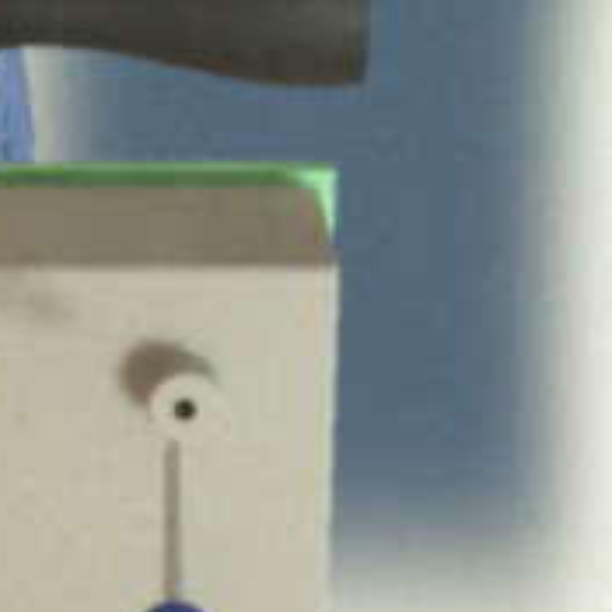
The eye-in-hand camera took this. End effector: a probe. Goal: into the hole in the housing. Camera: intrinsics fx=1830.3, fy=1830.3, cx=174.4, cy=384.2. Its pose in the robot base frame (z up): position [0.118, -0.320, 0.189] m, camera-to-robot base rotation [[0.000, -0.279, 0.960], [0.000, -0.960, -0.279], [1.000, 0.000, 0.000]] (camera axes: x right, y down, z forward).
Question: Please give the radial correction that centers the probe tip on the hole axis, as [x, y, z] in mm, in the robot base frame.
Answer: [0.3, -2.6, 1.0]
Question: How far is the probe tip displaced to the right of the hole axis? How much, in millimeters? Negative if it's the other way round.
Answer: -1
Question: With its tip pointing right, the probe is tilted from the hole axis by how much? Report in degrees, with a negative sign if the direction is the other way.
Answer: 0
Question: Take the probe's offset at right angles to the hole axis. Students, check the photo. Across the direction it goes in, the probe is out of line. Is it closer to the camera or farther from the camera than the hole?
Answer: Closer
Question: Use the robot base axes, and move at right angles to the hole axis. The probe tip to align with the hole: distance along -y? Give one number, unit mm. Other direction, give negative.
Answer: 3
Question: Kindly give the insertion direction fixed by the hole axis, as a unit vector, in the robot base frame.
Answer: [1.00, 0.10, 0.00]
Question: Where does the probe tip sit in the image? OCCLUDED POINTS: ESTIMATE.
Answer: (174, 440)
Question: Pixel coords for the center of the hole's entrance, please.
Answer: (184, 409)
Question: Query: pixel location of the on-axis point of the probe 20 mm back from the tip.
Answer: (174, 530)
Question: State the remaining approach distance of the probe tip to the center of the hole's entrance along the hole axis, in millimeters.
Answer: 14 mm
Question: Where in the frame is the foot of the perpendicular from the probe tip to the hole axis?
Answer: (185, 464)
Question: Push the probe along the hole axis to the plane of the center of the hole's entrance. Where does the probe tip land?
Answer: (174, 387)
